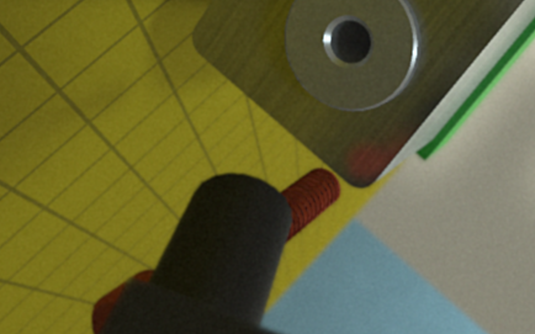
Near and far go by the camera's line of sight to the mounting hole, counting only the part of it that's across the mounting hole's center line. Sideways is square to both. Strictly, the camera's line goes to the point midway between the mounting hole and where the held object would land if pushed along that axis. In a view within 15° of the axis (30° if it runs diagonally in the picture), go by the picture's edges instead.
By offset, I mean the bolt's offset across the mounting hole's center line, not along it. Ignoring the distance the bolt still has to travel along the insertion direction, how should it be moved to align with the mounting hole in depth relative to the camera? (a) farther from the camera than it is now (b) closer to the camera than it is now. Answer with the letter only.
b
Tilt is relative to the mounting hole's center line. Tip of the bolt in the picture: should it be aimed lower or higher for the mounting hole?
lower
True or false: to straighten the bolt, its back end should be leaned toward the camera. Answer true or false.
true
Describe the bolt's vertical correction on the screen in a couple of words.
Move it up
